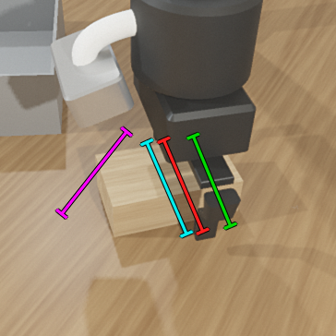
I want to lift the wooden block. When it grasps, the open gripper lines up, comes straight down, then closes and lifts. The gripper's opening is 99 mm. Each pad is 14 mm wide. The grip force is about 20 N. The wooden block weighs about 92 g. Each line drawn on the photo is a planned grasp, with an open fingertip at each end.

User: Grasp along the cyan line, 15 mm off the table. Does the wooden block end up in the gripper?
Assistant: Yes
